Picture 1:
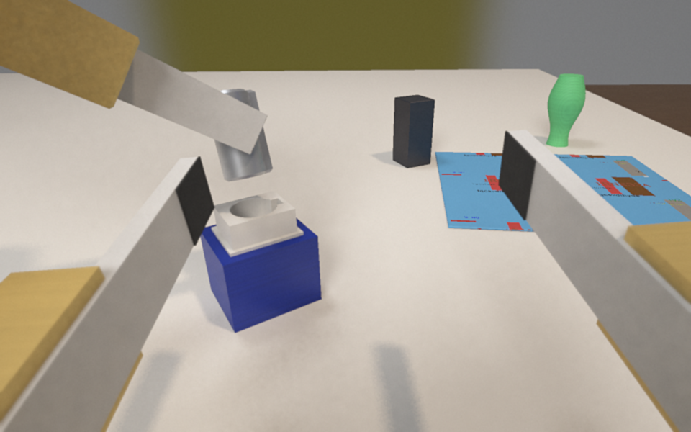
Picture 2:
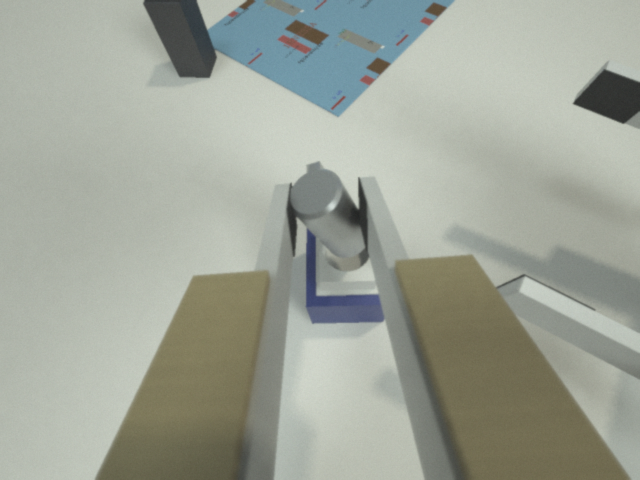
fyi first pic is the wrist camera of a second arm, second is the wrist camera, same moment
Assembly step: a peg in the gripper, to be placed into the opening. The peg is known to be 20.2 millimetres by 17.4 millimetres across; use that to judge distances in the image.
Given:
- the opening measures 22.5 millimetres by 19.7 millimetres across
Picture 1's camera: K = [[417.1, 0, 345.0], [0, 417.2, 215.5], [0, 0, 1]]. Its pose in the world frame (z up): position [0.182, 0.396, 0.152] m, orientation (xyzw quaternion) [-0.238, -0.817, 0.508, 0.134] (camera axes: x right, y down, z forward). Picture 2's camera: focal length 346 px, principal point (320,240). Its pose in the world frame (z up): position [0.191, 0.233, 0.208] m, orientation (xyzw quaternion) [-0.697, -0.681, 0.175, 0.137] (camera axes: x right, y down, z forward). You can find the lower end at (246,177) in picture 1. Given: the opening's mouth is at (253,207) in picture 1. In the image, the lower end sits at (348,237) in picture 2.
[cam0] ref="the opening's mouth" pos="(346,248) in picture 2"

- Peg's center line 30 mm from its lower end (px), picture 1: (228,103)
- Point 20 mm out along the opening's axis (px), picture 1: (247,162)
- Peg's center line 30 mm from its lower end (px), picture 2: (318,198)
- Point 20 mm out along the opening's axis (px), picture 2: (347,226)
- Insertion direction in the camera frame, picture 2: [0.06, 0.43, 0.90]
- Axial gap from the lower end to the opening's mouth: 14.0 mm
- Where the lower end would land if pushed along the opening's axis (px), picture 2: (347,252)
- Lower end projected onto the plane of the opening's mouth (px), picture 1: (250,208)

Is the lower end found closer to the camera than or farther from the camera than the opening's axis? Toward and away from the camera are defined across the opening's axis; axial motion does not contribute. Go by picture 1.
Closer

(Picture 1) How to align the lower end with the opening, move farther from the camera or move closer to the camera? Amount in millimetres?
Farther, 0.8 mm

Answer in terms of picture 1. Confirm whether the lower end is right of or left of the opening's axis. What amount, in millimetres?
Left, 1.4 mm

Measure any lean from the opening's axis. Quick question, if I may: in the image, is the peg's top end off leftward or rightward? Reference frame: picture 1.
It is off 6° leftward.

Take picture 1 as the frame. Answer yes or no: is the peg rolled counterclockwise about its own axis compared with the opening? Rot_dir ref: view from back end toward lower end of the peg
Yes

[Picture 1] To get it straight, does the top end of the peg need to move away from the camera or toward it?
Toward
